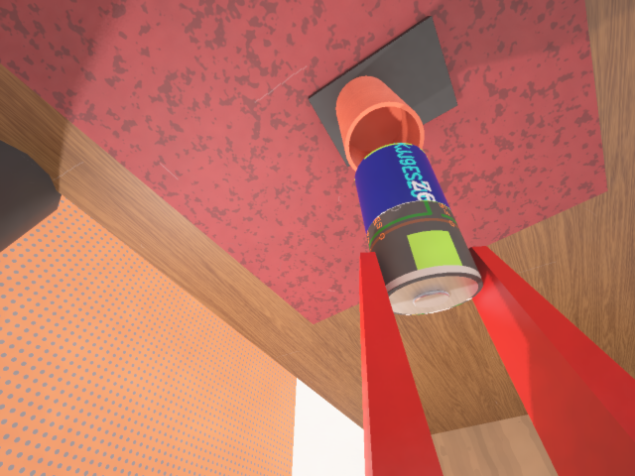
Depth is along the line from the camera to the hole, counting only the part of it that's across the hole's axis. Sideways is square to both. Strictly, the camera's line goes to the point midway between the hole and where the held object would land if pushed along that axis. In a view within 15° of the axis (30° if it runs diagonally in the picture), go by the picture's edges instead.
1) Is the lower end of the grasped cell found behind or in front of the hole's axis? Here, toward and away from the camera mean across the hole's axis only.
Behind
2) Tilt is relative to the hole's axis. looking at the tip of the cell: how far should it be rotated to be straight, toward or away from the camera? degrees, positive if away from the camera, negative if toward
+16°
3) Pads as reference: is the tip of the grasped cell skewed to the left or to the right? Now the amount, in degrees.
Left, 2°
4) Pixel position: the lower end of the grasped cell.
(390, 173)
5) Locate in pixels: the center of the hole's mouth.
(384, 144)
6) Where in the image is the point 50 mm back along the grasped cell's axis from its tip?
(421, 268)
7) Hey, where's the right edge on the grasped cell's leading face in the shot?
(426, 156)
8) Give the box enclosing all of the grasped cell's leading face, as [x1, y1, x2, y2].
[354, 142, 427, 198]
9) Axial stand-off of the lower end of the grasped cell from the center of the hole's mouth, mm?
19.5 mm
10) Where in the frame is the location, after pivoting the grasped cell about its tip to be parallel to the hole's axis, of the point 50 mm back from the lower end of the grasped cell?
(423, 239)
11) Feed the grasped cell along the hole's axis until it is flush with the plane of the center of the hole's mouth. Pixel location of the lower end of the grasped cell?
(382, 156)
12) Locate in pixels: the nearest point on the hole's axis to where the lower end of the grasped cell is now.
(392, 159)
